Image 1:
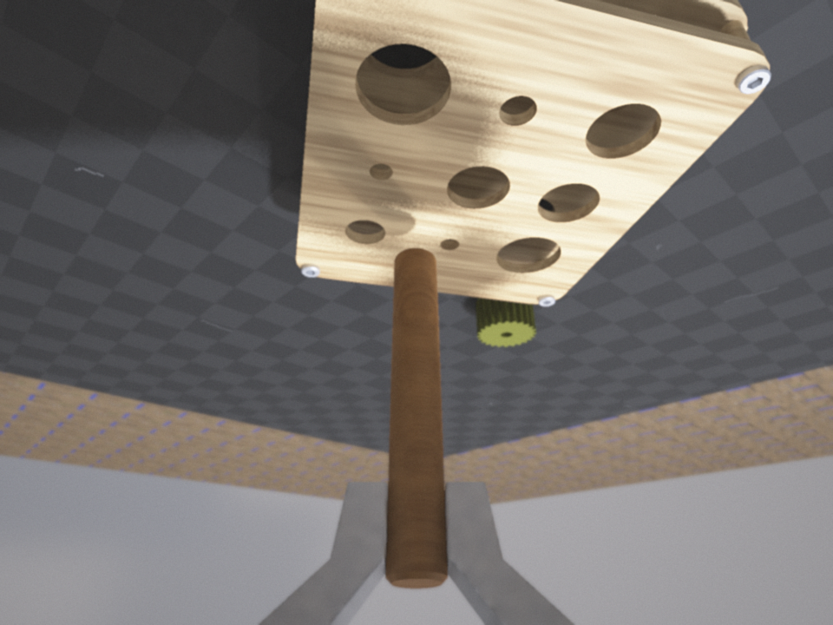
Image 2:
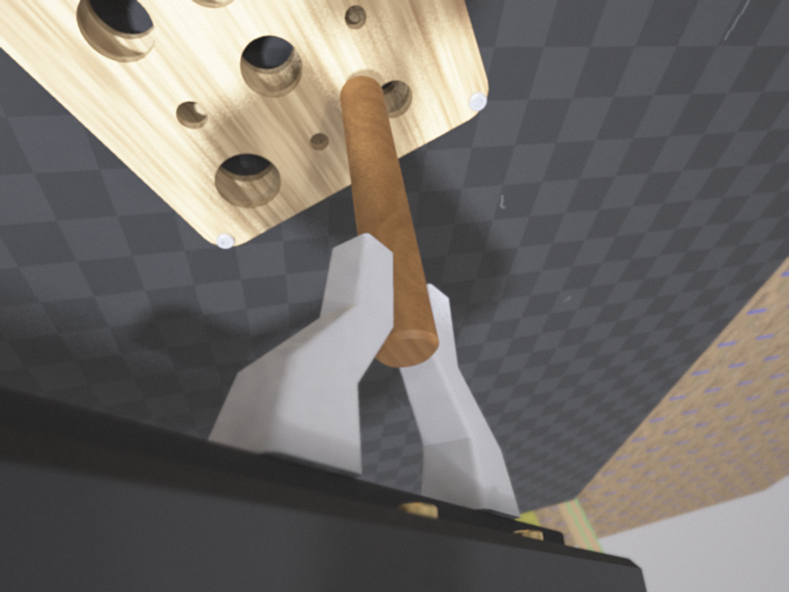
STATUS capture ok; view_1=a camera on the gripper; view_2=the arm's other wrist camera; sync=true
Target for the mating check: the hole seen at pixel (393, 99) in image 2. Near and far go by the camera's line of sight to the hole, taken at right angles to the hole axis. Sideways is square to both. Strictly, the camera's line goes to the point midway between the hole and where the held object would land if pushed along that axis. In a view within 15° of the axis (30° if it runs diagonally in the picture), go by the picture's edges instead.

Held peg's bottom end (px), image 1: (415, 259)
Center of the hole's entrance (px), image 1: (365, 232)
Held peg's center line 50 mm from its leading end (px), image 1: (415, 406)
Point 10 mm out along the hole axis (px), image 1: (363, 257)
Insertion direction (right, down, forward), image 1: [0.00, -0.88, 0.47]
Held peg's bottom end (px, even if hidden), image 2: (361, 94)
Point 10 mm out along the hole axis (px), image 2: (401, 113)
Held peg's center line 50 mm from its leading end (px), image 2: (381, 209)
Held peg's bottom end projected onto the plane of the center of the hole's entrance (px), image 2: (351, 74)
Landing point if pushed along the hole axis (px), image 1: (415, 223)
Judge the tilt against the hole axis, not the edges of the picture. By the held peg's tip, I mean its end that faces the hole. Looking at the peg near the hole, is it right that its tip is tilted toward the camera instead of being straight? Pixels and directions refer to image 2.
Yes
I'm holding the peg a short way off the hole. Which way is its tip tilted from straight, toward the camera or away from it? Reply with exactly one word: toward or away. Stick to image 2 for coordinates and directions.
toward
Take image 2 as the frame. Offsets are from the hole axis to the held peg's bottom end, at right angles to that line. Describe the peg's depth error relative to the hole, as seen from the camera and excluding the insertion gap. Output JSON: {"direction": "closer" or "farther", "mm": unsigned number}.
{"direction": "closer", "mm": 15.1}
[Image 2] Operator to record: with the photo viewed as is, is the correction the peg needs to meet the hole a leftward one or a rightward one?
Rightward
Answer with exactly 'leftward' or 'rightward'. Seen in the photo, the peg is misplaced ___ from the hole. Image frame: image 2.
leftward
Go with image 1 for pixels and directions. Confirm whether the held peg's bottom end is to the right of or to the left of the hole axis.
Right
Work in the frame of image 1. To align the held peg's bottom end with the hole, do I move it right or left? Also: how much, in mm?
Left, 16.1 mm
